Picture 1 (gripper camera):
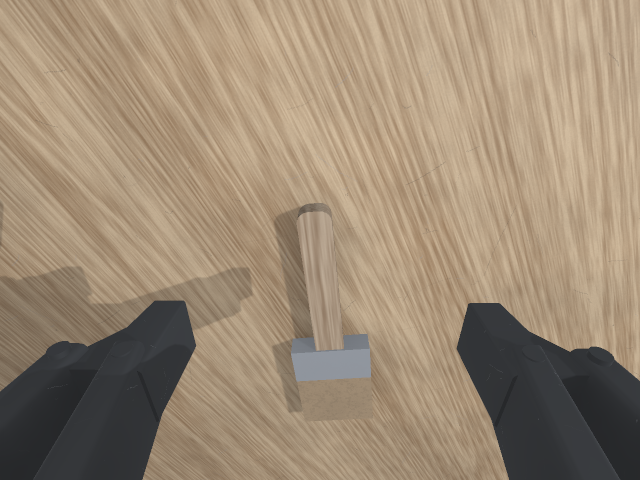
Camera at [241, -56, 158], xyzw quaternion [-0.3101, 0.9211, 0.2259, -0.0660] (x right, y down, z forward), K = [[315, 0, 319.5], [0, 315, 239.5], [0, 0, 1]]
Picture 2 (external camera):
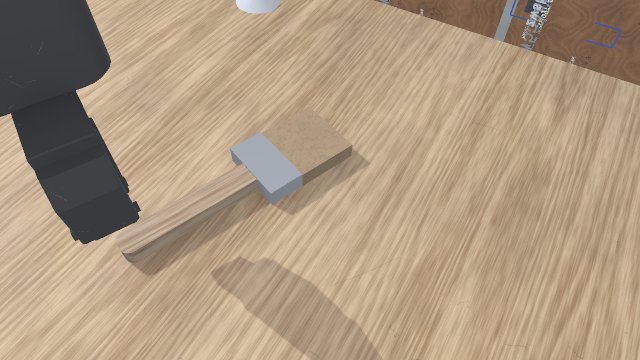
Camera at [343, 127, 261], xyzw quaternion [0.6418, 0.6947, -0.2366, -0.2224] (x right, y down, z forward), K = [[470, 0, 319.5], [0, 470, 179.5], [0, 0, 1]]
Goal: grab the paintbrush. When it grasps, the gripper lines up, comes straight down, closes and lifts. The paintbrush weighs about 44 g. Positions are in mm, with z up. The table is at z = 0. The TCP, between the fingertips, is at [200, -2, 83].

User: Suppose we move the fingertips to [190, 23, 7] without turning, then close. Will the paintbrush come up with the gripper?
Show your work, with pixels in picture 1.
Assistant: Open fingertips: [238, 265] and [387, 266]
Their height above the table: 7 mm
Way in: clear.
The fingers overlap it by 5 mm from their tips.
Width at the pads: 20 mm
Once gripped, the pads press on it head-on.
Weight: about 44 g
Center of mass: [330, 348], 65 mm horizontally from the middle of where it's gripped
The pads can hold that.
Answer: Yes

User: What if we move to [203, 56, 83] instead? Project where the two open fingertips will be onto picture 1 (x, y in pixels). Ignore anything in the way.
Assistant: [114, 411] and [336, 415]
